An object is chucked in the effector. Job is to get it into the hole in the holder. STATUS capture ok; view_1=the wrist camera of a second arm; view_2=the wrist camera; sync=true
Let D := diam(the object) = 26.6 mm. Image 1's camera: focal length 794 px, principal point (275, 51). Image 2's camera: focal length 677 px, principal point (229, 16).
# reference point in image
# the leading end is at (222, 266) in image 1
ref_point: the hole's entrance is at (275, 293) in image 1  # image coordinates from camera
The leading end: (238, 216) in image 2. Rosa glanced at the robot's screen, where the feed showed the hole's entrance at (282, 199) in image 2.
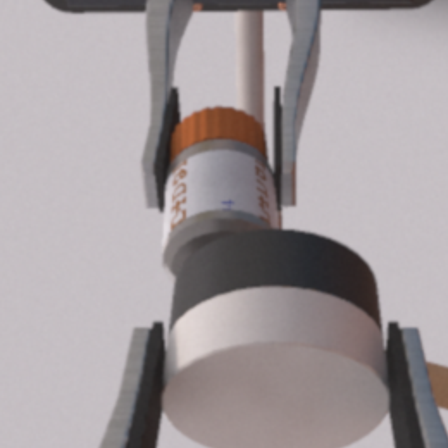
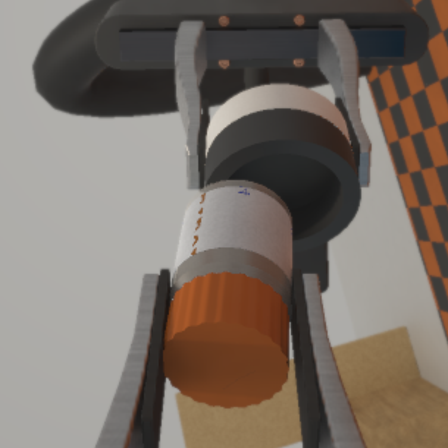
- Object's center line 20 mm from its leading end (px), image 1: (220, 202)
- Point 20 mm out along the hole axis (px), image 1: (275, 217)
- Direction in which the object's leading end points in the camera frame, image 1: [0.08, 0.56, -0.83]
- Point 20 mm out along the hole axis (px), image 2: (287, 260)
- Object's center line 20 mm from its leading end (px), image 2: (232, 279)
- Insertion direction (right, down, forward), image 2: [0.00, -0.51, 0.86]
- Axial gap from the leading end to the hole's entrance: 10.5 mm
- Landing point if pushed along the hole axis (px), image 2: (238, 186)
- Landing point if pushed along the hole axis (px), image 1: (219, 308)
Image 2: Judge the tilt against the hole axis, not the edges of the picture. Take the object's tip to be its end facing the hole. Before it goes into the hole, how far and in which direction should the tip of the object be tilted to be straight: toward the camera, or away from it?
5° toward the camera
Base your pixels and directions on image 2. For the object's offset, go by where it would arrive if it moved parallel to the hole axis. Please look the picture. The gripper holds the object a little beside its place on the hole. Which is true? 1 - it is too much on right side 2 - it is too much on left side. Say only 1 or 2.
2
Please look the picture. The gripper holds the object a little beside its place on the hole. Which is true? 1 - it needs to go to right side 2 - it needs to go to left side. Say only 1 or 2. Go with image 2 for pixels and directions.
1
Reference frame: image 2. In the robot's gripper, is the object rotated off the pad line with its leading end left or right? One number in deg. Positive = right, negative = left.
4
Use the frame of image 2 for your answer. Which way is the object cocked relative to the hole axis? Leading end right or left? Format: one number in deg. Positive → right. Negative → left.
4
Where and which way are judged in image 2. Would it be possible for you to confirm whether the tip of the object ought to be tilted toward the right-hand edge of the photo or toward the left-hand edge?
It ought to be tilted toward the left-hand edge.
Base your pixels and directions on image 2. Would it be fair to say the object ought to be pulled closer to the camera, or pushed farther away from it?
pushed
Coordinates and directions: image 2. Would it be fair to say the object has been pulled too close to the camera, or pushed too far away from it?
pulled
